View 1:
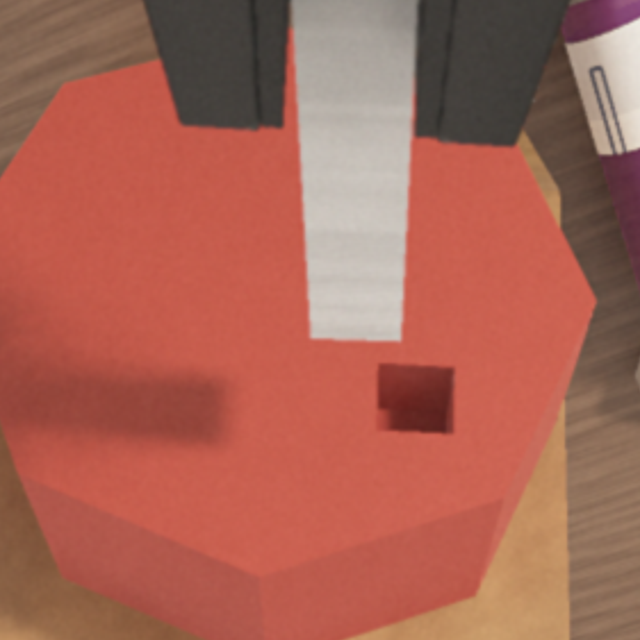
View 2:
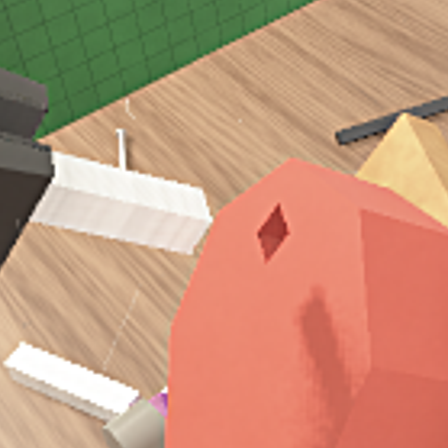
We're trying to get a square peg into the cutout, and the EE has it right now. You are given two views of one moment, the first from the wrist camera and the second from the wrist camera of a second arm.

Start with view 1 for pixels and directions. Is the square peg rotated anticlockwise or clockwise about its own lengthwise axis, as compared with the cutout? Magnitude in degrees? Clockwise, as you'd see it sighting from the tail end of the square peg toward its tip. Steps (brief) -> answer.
Across its tip, its midline runs from (313, 301) to (401, 304)
Matched to the cutout, that would run from (313, 301) to (401, 304)
So it's rolled about 0°
Answer: 0 degrees
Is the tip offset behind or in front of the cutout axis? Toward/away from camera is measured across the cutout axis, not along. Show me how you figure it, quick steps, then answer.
View 1: tip at (357, 303), cutout at (415, 398)
View 2: tip at (196, 221), cutout at (272, 232)
Let g be the gap along the axis, d the offset away from view 1's camera, and s the offset to the right in view 1
s ≈ -7.1 mm
In view 1 it looks 8.1 mm out along the axis: 0.56 g + 0.83 d + 0.03 s = 8.1
In view 2 it looks 14.1 mm out along the axis: 0.86 g + 0.33 d + 0.38 s = 14.1
Solving: g = 21.2 mm, d = -4.3 mm
Answer: In front
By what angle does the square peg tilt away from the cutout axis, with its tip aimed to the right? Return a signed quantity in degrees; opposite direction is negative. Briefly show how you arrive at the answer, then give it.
Tip at (357, 303)
30 mm back along its center line: (356, 44)
If it were straight, that would be at (370, 45)
The difference has a component of 14.3 px to the left
At about 13.38 px/mm, that's 14.3 / 13.38 = 1.1 mm
Its tail end leans asin(1.1 / 30) = 2° that way, so its tip points to the right
Answer: 2
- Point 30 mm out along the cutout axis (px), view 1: (441, 211)
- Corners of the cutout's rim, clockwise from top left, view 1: (377, 362), (455, 366), (454, 434), (375, 430)
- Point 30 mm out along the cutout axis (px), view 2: (138, 197)
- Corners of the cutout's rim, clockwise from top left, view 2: (278, 202), (289, 233), (266, 263), (256, 232)
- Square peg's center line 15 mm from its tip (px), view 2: (122, 204)
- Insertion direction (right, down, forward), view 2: [0.80, 0.29, 0.52]
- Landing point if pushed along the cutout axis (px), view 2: (290, 246)
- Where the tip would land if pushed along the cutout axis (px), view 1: (350, 422)
